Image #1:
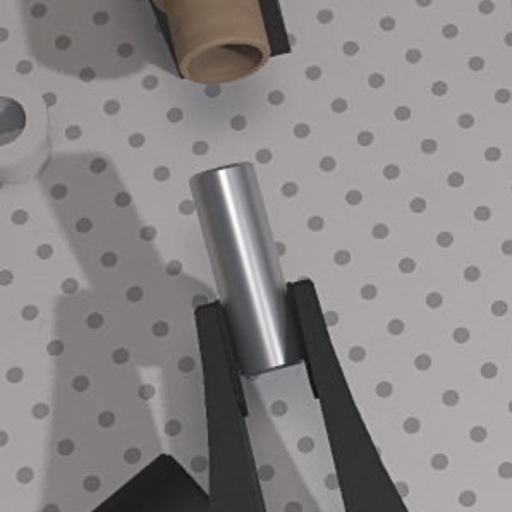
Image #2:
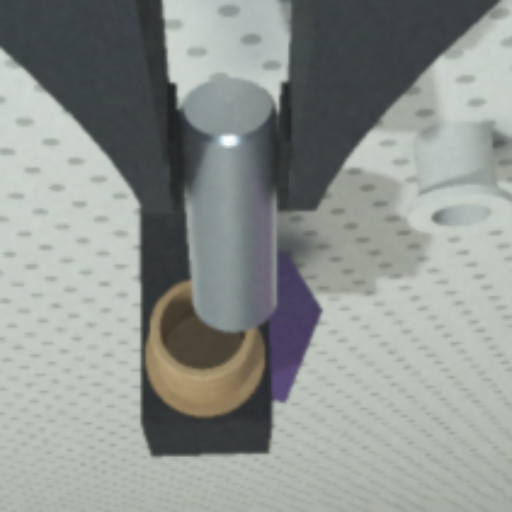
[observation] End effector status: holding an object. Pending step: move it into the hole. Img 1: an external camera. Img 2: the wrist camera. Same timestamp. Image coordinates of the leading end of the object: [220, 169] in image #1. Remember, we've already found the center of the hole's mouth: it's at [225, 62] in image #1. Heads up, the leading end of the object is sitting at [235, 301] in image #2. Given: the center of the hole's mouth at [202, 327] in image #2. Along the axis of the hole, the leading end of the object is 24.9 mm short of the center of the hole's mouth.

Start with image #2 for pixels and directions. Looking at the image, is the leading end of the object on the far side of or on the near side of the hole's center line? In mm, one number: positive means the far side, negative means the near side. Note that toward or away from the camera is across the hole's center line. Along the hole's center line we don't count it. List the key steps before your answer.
Image #2: leading end at [235, 301], hole at [202, 327]
Image #1: leading end at [220, 169], hole at [225, 62]
Let g be the gap along the axis, d the offset away from image #2's camera, and s the offset to the right in image #2
s ≈ 5.7 mm
In image #2 it looks 3.6 mm out along the axis: 0.29 g + 0.95 d - 0.04 s = 3.6
In image #1 it looks 20.7 mm out along the axis: 0.89 g + 0.46 d + 0.03 s = 20.7
Solving: g = 24.9 mm, d = -3.6 mm
=> -3.6
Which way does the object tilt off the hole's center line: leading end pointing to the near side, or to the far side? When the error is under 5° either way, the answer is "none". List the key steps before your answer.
If it were straight, the object would be seen about 18° from end-on
It's seen about 39° from end-on
Its tail end leans 39 - 18 = 21° to the far side, so its leading end points to the near side
=> near side
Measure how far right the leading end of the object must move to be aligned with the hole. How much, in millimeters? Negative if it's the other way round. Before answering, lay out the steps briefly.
Leading end at [235, 301], hole at [202, 327]
Gap along the axis ≈ 24.9 mm
Pushed straight in, it lands at [235, 345]
Its miss has a component of 31.6 px right
Scale that way ≈ 5.59 px/mm
Offset = 31.6 / 5.59 = 5.7 mm
=> -5.7
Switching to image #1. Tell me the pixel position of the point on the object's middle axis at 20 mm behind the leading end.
[245, 265]
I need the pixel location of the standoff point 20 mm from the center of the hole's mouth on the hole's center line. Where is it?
[245, 147]
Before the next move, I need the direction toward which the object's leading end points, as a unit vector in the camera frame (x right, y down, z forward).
[-0.26, -0.97, 0.01]
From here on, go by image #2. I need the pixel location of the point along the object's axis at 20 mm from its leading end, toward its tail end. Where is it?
[231, 216]
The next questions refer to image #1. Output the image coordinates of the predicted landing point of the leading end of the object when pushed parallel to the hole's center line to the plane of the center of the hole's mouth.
[195, 61]
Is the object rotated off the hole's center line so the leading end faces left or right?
left
